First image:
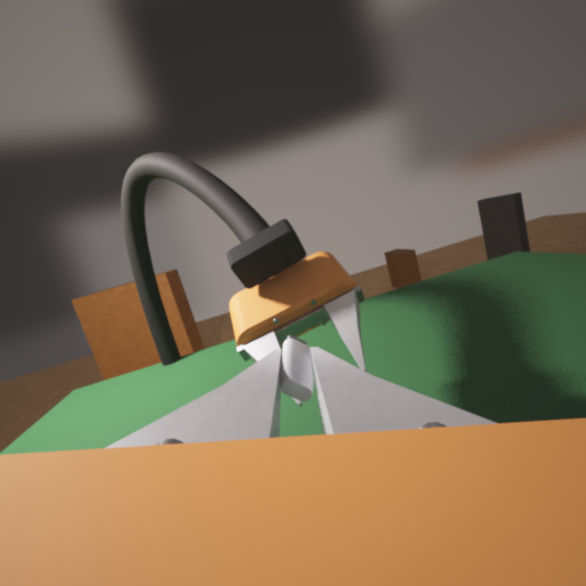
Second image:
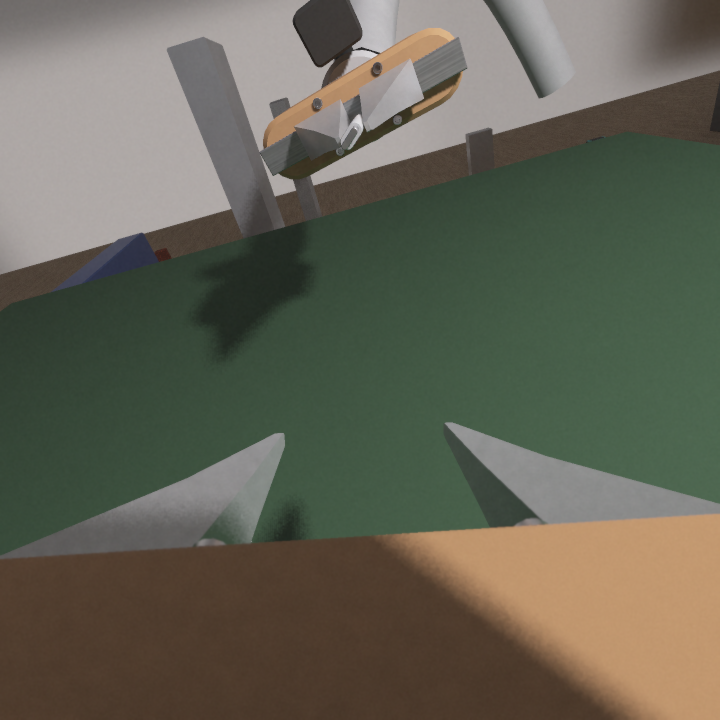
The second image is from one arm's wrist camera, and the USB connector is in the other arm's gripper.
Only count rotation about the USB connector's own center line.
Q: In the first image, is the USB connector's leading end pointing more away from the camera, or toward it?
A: Away

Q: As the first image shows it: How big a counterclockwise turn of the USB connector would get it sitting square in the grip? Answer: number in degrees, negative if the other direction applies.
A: 28
